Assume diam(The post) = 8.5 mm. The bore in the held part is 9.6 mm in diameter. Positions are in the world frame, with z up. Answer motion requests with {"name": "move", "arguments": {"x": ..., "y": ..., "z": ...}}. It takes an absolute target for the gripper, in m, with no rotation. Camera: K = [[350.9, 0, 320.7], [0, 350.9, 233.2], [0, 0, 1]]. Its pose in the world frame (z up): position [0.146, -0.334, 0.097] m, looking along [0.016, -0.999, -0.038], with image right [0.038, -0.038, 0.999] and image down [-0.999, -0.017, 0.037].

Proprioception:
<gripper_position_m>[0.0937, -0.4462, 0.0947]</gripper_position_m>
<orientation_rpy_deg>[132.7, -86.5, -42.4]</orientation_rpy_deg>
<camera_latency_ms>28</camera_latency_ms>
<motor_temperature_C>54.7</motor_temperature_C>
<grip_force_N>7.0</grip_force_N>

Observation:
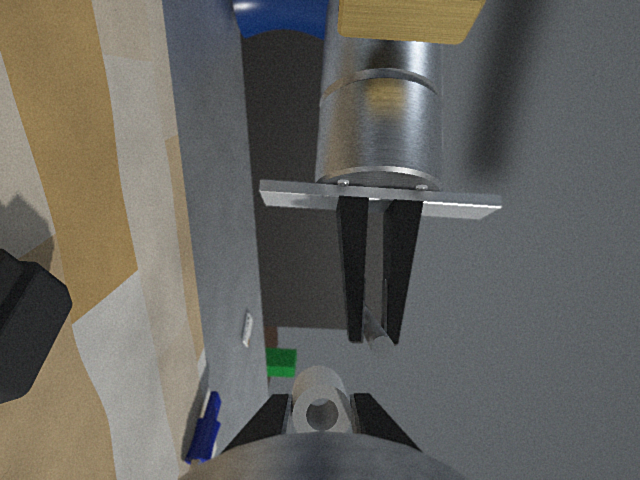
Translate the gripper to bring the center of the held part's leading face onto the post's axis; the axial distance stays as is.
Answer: {"name": "move", "arguments": {"x": 0.1069, "y": -0.4474, "z": 0.1181}}

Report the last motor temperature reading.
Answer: 54.7 C
